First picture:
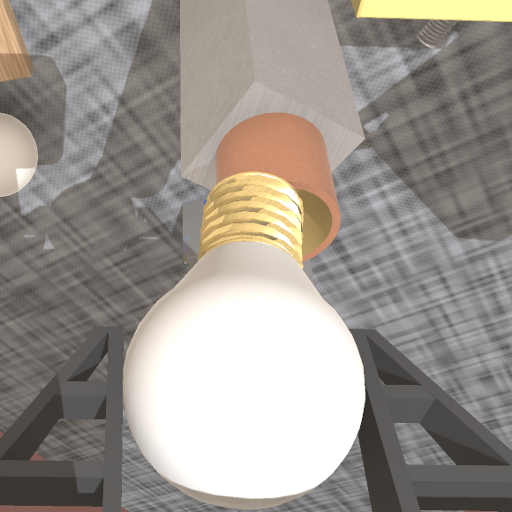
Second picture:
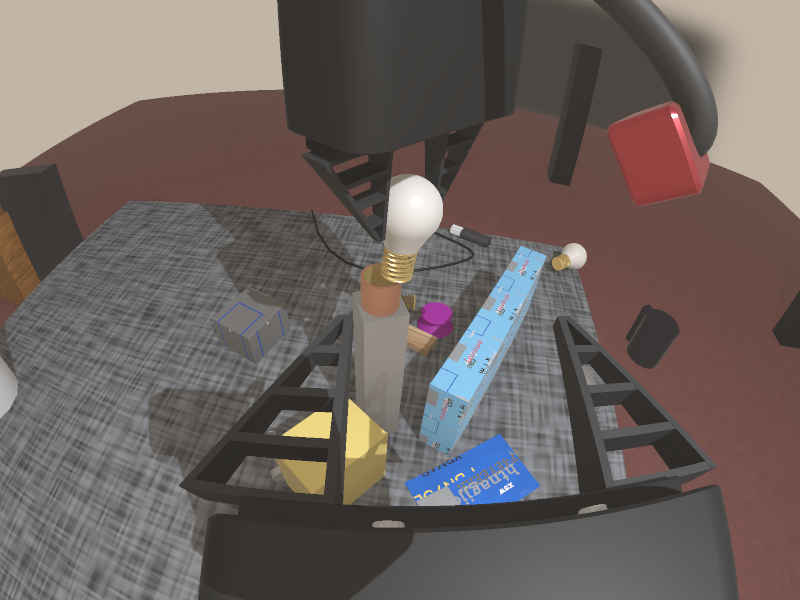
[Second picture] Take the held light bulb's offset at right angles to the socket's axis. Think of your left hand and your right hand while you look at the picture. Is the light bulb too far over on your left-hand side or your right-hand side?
It's too far over on the right-hand side.
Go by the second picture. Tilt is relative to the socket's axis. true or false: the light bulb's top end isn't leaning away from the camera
false
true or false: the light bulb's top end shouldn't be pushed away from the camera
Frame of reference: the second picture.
true
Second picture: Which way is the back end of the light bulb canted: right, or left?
It's canted right.
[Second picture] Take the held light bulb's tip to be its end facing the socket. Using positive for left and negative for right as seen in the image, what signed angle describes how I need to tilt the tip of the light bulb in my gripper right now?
-5°
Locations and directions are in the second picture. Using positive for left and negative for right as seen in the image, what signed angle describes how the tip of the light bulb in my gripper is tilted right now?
5°
